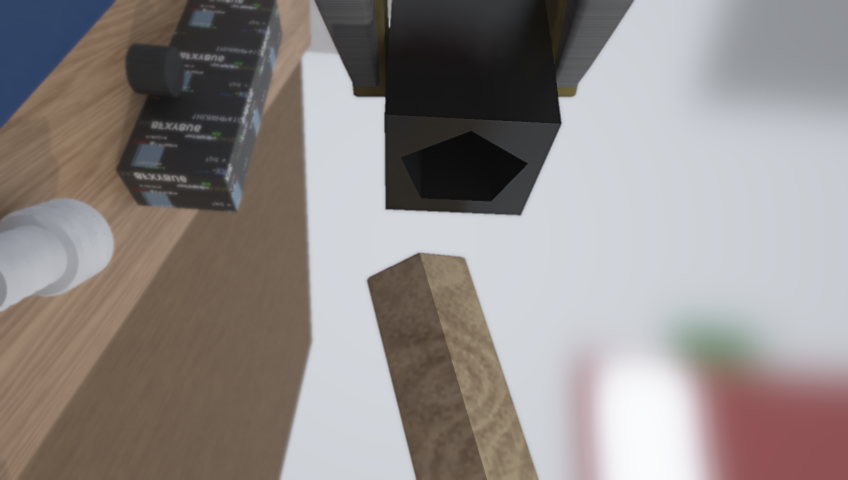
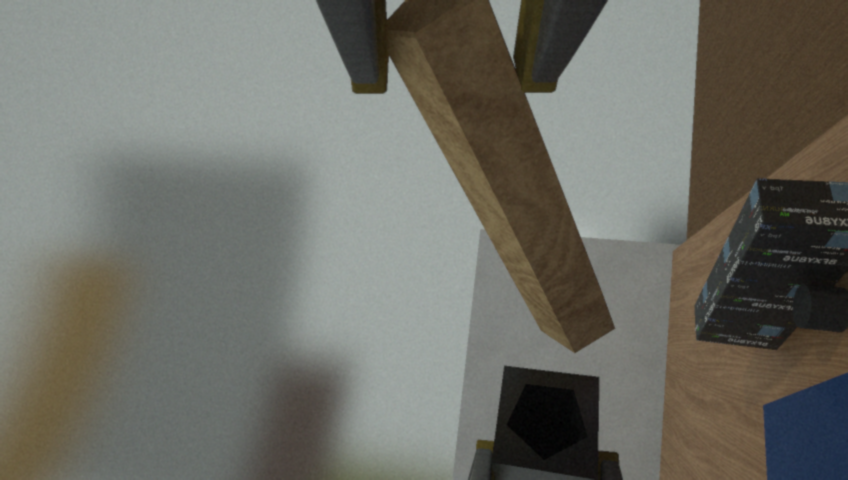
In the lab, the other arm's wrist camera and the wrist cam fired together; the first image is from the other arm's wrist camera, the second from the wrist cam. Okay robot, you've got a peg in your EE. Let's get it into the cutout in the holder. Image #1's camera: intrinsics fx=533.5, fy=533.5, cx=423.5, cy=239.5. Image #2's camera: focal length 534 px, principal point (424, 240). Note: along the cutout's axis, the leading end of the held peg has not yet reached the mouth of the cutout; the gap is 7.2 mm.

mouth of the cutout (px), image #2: (547, 418)
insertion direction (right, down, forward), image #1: [0.02, -0.89, 0.46]
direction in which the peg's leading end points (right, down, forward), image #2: [0.44, 0.65, 0.62]
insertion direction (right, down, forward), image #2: [0.18, 0.63, 0.76]
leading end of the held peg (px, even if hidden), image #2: (578, 320)
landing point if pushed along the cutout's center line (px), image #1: (415, 241)
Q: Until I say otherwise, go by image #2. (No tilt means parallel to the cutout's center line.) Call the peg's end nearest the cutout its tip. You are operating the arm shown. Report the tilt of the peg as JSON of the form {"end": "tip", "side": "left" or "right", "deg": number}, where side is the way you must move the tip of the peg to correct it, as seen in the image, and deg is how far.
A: {"end": "tip", "side": "left", "deg": 16.6}
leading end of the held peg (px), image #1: (414, 272)
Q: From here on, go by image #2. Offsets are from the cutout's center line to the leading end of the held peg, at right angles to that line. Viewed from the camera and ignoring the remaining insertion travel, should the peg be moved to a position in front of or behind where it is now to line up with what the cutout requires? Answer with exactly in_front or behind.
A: in_front
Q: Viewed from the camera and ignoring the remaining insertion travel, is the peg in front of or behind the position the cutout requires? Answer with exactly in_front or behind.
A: behind
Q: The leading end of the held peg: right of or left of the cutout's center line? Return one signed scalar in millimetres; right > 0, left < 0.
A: 7
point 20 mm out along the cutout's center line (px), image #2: (546, 387)
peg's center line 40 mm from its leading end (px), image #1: (471, 468)
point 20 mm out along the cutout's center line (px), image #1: (464, 277)
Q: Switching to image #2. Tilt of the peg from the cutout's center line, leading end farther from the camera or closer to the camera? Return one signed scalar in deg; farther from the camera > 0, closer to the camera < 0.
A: -2.6
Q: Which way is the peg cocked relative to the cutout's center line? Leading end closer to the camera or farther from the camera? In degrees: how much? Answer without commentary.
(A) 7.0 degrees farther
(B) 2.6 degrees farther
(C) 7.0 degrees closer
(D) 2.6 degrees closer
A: D
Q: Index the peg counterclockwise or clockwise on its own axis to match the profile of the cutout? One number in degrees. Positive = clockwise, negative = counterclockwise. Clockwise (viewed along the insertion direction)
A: -1.7
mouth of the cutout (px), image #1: (462, 172)
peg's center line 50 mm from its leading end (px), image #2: (523, 202)
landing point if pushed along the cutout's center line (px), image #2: (577, 333)
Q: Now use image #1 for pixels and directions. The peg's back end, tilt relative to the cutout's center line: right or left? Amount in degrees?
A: right, 16.4 degrees
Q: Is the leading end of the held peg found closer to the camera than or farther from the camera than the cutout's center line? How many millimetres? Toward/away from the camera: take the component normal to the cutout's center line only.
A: farther, 27 mm
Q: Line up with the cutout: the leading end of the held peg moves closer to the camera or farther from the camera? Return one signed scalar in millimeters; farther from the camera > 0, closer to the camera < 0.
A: -27
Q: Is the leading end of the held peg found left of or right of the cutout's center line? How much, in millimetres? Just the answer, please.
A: left, 9 mm
